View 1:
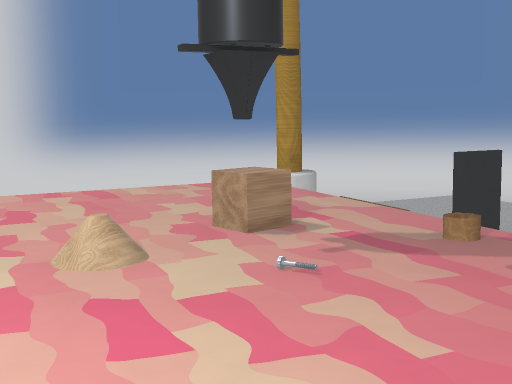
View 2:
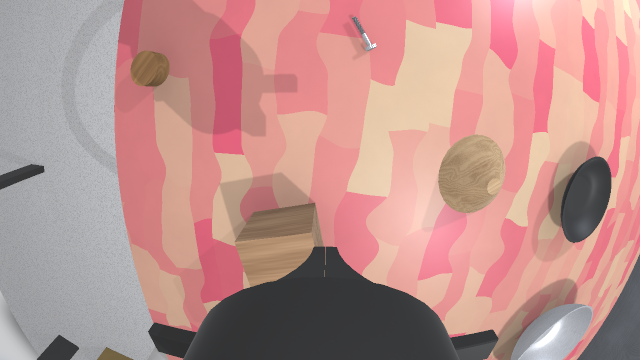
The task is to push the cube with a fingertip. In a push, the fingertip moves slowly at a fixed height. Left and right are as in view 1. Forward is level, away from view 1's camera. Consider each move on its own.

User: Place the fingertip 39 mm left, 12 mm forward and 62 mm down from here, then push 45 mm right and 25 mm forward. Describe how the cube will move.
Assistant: It slides, and turns counterclockwise by about 15° (seen from above).

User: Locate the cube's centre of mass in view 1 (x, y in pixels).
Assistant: (251, 198)

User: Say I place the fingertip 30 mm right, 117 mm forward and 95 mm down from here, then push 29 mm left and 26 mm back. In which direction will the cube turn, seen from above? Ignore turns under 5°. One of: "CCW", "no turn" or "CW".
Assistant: CCW

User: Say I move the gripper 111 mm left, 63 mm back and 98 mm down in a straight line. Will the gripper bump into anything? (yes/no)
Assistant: yes

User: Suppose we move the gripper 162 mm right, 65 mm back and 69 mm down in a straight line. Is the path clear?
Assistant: Yes.
